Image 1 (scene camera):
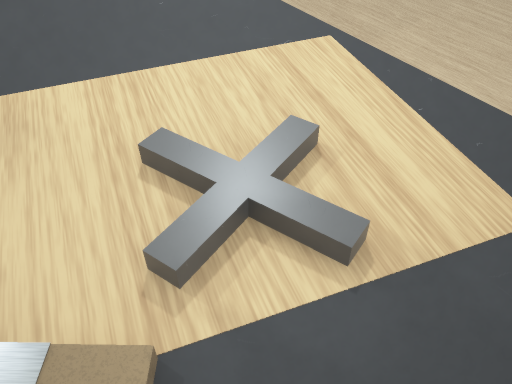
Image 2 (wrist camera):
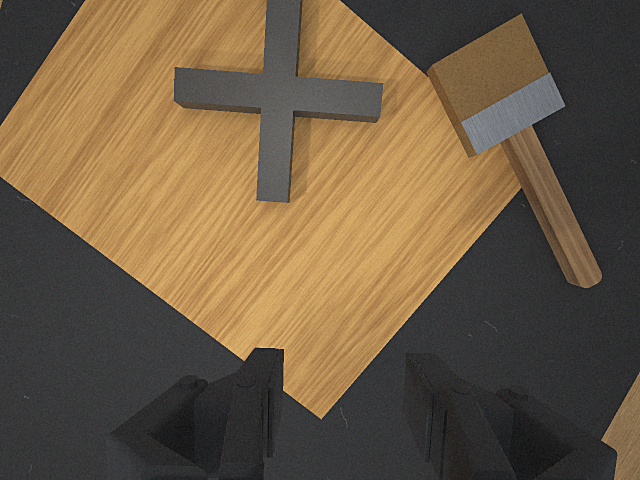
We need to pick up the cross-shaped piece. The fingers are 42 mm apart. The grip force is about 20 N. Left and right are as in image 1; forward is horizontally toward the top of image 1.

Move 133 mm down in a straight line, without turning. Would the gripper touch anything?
No
